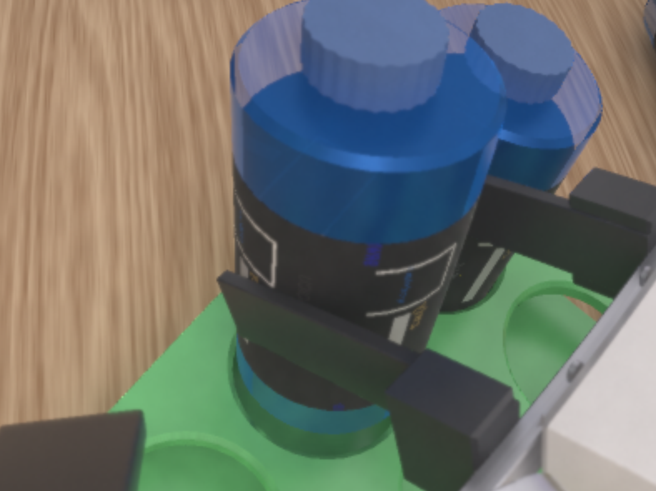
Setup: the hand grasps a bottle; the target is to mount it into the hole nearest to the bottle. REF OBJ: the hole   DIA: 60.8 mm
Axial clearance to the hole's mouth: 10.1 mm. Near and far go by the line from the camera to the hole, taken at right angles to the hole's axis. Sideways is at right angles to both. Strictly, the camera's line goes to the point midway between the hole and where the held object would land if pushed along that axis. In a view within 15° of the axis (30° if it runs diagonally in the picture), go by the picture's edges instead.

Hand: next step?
Tilt the bottle's upper end 7 degrees to the right and 3 degrees toward the viewer, pivoting on its bottom. Then guide it straight in.
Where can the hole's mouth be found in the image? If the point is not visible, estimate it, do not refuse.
(321, 369)
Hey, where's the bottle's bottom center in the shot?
(326, 355)
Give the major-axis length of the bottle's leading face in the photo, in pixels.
167
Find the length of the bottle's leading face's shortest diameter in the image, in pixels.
142
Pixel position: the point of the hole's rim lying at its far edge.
(350, 299)
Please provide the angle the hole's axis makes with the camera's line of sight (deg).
27
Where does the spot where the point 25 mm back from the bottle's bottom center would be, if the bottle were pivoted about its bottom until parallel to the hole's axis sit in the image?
(341, 319)
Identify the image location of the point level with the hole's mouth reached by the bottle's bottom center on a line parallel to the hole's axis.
(321, 367)
